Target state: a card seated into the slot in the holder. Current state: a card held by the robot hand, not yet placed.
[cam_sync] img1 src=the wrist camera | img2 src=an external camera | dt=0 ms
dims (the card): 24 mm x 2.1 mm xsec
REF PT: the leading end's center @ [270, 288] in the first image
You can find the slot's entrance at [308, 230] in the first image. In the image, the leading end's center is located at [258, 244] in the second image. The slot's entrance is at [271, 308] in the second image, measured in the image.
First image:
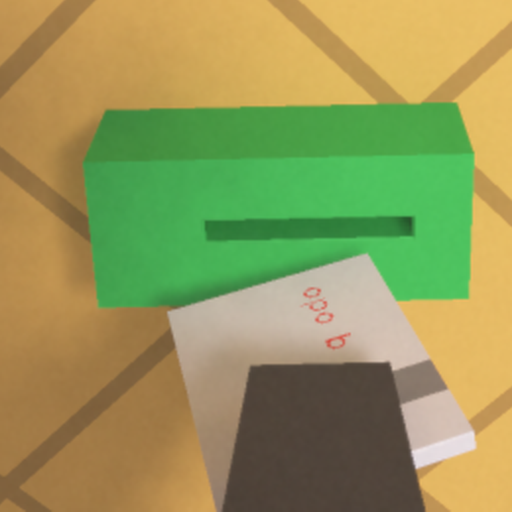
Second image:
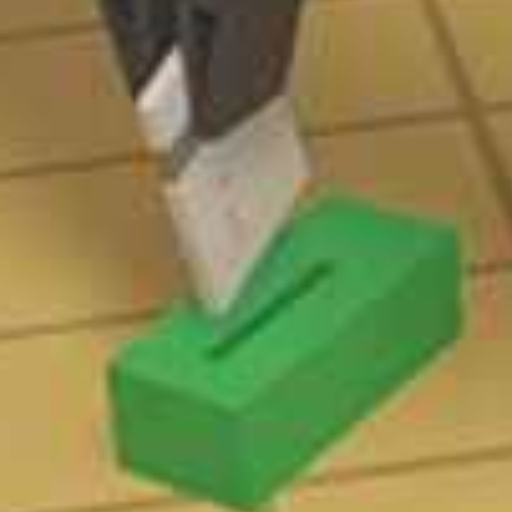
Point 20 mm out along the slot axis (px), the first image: [309, 331]
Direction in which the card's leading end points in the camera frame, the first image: [-0.27, -0.33, 0.90]
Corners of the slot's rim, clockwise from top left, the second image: [199, 354], [322, 257], [340, 263], [218, 360]
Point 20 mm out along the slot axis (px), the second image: [257, 158]
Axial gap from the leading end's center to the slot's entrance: 4.9 mm
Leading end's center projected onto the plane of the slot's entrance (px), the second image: [262, 280]
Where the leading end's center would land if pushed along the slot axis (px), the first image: [271, 265]
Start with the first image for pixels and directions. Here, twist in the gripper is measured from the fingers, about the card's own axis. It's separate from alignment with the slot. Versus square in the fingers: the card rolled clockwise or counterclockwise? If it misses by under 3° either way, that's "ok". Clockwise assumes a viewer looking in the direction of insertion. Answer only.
Counterclockwise
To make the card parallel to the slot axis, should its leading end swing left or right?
Right
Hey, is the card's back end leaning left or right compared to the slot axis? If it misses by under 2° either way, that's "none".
Right
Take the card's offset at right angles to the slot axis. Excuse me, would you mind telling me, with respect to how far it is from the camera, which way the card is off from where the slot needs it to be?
Too far from the camera
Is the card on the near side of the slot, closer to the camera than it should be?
No
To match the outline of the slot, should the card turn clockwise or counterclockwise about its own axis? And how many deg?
Clockwise, 8°
